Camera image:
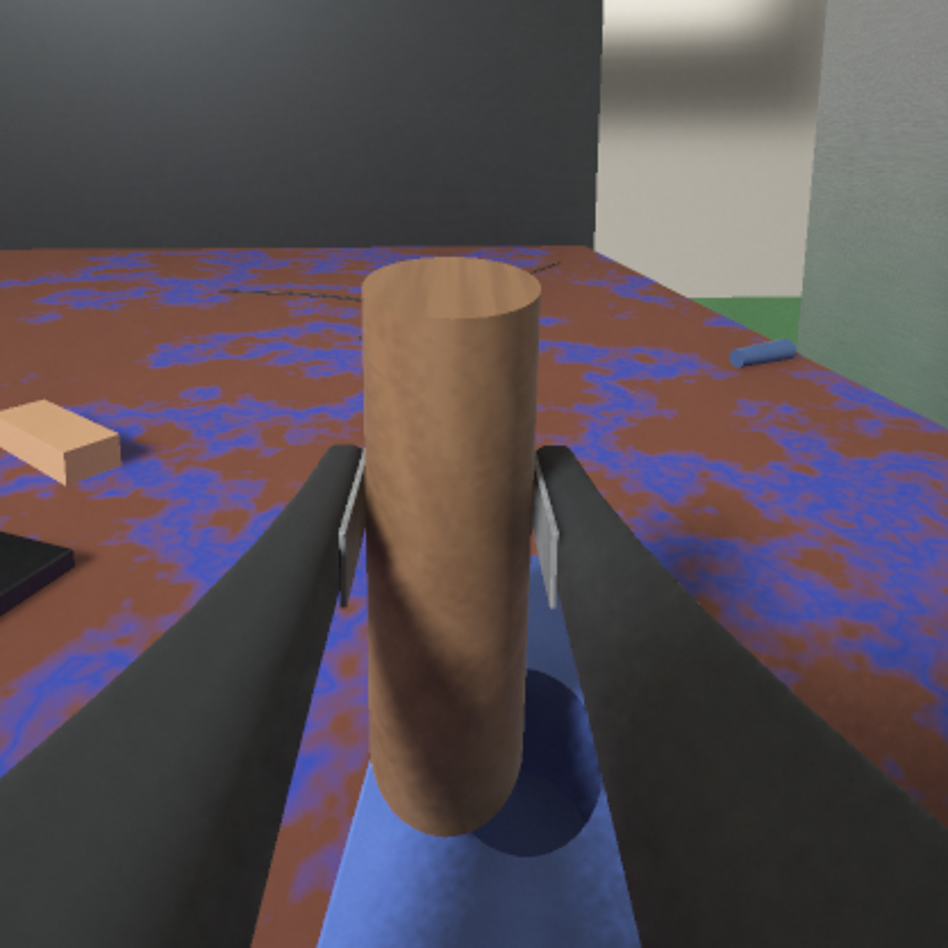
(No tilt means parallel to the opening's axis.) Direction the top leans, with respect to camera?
Toward the camera.

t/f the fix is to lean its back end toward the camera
false

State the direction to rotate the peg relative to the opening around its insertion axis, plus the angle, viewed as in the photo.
clockwise, 7.4°

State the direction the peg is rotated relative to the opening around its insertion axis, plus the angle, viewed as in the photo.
counterclockwise, 7.4°

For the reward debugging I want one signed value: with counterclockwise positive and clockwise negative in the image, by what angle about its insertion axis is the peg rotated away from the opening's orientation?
7.4°

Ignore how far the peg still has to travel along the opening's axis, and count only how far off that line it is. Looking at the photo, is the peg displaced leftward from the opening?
Yes

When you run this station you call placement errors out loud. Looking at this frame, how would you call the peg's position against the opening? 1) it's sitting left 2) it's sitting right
1
